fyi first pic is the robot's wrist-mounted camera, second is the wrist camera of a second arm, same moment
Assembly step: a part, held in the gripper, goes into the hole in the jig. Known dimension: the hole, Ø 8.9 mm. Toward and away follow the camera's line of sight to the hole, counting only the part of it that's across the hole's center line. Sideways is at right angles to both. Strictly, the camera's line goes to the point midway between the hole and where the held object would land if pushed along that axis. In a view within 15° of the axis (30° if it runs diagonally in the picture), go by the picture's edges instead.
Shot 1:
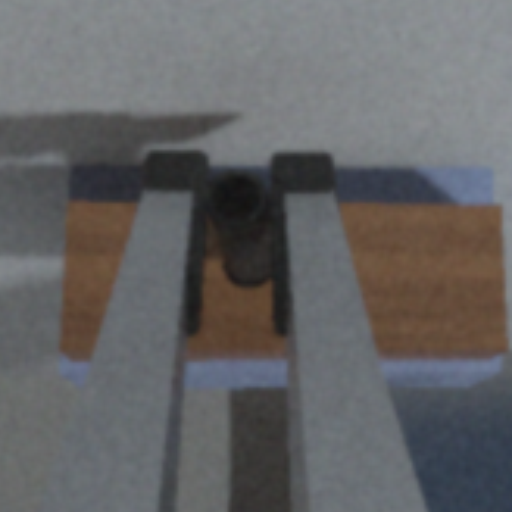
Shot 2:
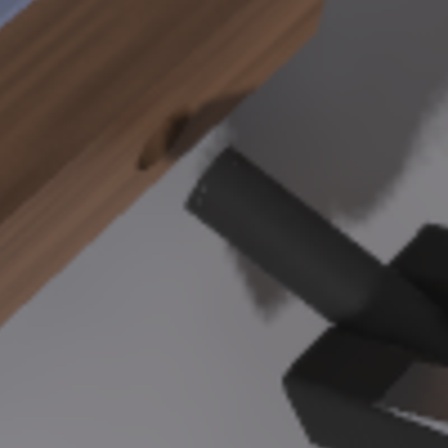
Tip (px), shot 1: x=250, y=254
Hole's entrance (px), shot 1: x=249, y=261
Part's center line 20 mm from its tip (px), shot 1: x=242, y=220
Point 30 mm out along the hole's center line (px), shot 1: x=251, y=225
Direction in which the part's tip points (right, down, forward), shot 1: [-0.01, 0.36, 0.93]
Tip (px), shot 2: x=208, y=177
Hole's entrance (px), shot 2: x=163, y=138
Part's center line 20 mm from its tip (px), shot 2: x=361, y=296
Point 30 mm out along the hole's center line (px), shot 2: x=383, y=321
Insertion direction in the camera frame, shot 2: [-0.72, -0.54, 0.43]
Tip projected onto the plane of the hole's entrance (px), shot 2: x=162, y=139
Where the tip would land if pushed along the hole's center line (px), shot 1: x=250, y=261
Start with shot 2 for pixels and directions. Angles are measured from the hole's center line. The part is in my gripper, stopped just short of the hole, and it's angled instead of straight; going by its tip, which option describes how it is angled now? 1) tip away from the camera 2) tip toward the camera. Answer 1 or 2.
2
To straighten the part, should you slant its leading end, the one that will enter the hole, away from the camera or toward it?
away
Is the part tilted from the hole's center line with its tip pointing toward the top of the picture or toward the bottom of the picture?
Down
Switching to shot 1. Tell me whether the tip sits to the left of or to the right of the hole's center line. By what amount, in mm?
0.2 mm right
